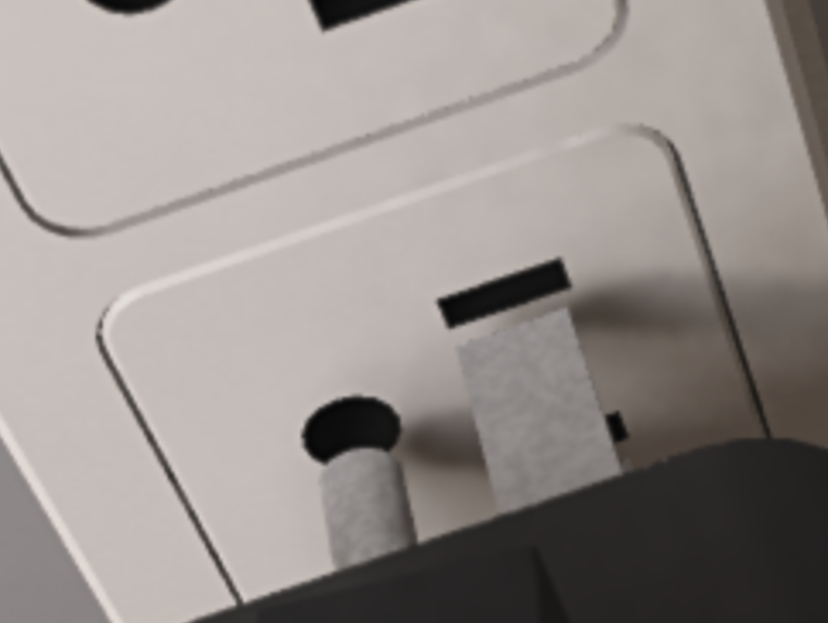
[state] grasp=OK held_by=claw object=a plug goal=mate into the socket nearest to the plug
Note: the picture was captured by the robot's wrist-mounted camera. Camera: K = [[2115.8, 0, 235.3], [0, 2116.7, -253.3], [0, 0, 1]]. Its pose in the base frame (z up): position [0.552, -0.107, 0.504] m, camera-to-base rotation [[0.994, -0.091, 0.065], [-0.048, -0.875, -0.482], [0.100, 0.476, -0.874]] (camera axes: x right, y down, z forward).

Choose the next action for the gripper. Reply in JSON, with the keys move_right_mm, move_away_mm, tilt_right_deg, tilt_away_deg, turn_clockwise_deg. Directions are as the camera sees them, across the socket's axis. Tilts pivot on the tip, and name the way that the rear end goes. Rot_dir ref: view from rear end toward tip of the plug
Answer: {"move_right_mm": 0.0, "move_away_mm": 0.0, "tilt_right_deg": 0, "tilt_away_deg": -1, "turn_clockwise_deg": 1}

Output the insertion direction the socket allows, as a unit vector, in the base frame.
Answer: [0.00, 0.00, -1.00]

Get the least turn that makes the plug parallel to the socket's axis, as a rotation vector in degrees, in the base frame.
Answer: [-1, 0, 0]

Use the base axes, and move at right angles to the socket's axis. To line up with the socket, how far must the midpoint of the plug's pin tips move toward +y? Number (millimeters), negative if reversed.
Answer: 0

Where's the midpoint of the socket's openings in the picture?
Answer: (449, 399)

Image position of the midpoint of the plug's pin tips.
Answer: (459, 437)

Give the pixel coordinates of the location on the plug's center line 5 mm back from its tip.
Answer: (477, 509)

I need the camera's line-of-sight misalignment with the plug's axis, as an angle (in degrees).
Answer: 48.6

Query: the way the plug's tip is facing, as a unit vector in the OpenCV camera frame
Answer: [-0.10, -0.49, 0.87]

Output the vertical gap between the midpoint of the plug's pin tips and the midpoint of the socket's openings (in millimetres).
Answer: 3

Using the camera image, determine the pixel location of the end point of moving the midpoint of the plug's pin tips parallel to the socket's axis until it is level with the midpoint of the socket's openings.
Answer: (449, 399)
